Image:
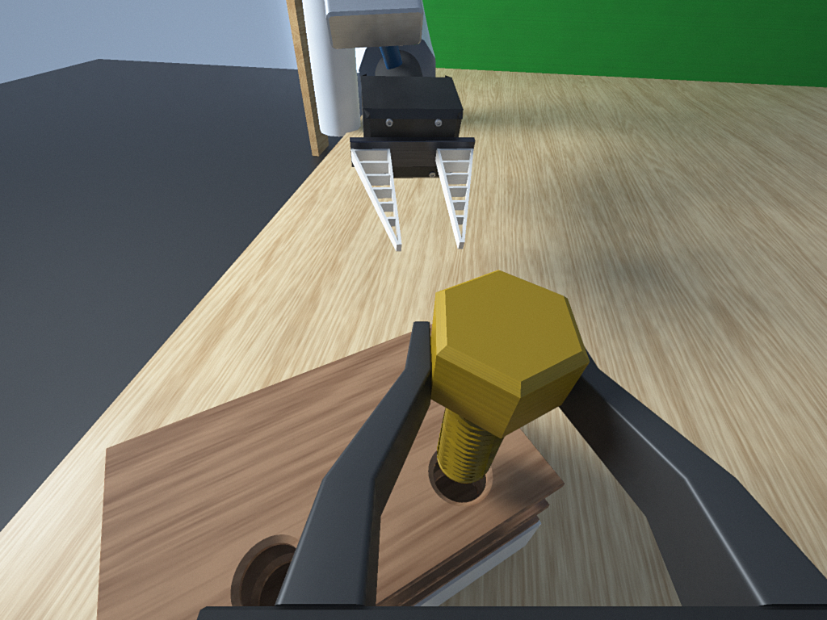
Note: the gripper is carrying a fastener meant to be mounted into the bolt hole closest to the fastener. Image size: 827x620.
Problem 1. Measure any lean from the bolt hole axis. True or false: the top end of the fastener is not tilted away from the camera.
True

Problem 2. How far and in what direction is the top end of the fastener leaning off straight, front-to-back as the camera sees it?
3.6° toward the camera

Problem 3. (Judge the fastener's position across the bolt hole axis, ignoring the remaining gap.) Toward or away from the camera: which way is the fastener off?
Away from the camera

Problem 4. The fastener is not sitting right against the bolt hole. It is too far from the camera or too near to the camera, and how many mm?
Too far from the camera, by 1 mm.

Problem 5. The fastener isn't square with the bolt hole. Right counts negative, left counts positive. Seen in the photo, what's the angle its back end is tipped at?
-2.4°

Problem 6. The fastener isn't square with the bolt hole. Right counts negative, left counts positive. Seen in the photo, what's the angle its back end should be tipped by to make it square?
2.4°
